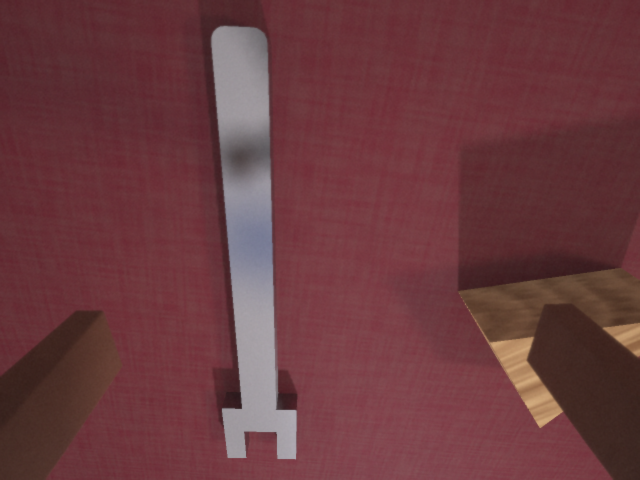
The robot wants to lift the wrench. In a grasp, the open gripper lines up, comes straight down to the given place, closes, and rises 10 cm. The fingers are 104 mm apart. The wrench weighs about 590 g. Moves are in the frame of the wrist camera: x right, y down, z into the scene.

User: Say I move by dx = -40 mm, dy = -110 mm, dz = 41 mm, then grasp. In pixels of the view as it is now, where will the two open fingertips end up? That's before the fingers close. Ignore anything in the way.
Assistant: (71, 7) and (355, 1)

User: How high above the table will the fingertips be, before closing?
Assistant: 11 mm

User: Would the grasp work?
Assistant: No

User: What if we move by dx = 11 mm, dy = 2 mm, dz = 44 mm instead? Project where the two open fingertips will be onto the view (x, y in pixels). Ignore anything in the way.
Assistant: (211, 311) and (490, 307)

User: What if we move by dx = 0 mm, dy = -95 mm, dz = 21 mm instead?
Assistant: (153, 11) and (492, 4)

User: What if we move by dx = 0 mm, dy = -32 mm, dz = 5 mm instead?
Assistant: (124, 210) and (522, 204)

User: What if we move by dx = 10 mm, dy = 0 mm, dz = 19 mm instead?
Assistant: (185, 323) and (530, 318)

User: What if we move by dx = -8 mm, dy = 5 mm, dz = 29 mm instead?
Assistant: (139, 330) and (455, 326)

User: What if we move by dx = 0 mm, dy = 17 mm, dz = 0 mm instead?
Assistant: (113, 408) and (534, 402)

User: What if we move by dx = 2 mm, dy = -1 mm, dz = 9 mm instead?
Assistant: (140, 327) and (523, 322)

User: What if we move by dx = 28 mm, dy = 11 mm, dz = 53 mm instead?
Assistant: (262, 330) and (524, 327)
